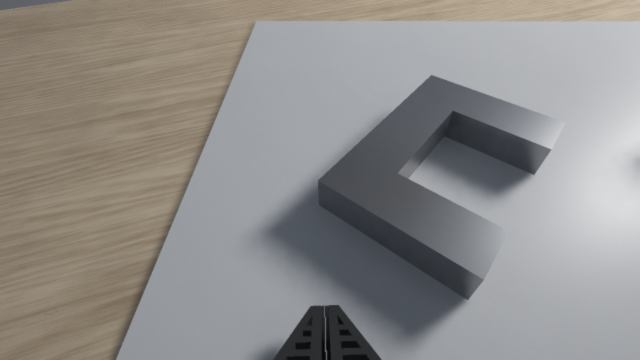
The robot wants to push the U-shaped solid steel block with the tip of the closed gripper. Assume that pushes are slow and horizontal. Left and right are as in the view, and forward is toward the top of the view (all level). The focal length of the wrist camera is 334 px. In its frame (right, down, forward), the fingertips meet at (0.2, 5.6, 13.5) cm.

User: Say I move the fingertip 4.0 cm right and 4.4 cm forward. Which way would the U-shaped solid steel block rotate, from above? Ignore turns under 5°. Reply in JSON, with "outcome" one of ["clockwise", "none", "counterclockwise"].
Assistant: {"outcome": "none"}

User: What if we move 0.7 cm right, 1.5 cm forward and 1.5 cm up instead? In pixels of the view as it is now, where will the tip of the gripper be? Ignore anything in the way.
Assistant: (340, 265)
